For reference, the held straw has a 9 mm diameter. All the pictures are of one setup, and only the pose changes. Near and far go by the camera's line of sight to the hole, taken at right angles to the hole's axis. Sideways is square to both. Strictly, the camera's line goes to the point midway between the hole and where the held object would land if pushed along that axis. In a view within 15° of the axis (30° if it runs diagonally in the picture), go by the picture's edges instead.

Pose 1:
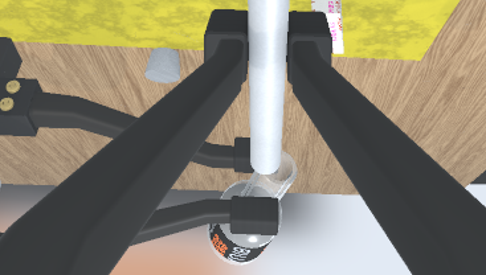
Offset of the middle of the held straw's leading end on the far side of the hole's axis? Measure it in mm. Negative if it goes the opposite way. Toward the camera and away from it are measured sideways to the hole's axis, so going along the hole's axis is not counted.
-15
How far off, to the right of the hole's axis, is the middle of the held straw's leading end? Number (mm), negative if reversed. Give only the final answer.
-5
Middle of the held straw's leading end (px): (265, 160)
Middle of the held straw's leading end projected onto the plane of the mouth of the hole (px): (246, 193)

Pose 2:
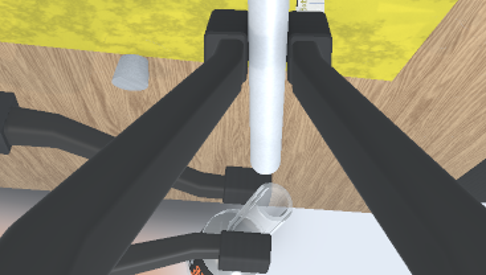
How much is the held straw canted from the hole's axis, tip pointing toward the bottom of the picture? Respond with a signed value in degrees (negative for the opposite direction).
2
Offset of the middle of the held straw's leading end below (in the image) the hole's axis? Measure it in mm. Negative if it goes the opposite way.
-3
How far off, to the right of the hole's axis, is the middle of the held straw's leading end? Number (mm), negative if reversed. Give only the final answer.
-11
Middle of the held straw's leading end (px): (265, 160)
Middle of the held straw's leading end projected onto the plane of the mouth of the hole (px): (242, 189)

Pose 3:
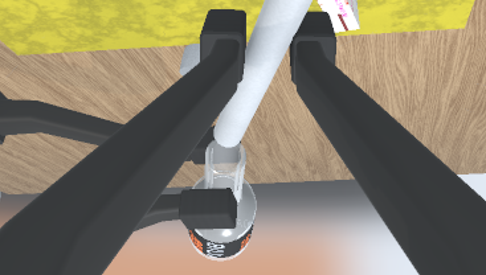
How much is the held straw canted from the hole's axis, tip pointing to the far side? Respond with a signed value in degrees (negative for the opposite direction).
6
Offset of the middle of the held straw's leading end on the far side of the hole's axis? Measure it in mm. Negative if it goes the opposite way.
2
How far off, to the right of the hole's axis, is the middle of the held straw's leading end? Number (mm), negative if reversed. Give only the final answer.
0
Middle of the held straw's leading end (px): (227, 133)
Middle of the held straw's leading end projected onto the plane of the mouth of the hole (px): (226, 149)

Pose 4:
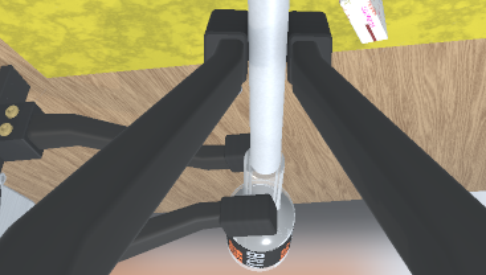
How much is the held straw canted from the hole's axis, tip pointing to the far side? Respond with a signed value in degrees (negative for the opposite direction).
-1
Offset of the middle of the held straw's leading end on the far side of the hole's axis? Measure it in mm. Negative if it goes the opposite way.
-6
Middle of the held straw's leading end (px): (265, 160)
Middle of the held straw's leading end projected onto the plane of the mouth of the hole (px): (264, 178)

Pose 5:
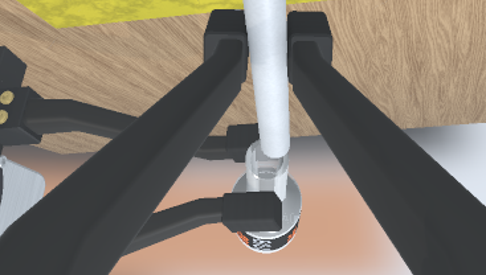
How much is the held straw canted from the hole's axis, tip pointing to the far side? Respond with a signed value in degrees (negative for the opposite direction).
-2
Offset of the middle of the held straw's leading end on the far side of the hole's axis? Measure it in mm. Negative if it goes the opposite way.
4
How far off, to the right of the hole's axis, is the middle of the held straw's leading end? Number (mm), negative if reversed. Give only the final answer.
2
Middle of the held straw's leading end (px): (275, 144)
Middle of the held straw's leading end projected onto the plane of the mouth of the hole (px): (275, 145)
